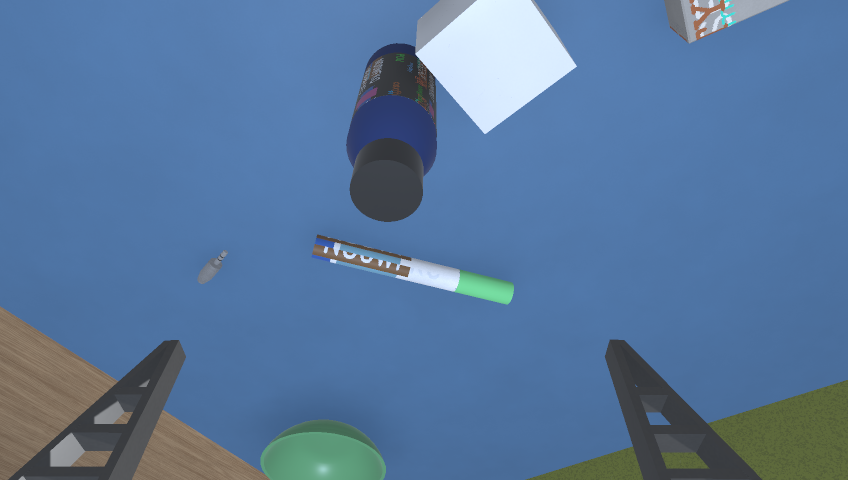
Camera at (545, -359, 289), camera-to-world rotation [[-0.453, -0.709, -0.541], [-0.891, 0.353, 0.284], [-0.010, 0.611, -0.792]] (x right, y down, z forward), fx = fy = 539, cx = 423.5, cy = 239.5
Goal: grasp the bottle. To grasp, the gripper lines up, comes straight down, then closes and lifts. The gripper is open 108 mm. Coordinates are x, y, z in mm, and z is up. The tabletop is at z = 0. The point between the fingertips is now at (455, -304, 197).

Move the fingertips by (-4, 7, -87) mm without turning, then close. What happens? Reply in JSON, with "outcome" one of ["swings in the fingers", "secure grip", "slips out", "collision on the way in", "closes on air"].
{"outcome": "secure grip"}

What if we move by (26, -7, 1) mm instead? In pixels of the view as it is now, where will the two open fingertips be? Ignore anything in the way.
(125, 275) and (608, 274)

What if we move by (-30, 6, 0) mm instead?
(237, 416) and (613, 417)

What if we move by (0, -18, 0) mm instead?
(240, 326) and (682, 325)

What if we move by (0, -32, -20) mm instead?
(301, 255) and (708, 254)

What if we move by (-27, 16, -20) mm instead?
(224, 366) and (562, 366)

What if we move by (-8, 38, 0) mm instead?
(98, 404) and (479, 404)

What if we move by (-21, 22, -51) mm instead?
(228, 293) and (525, 292)
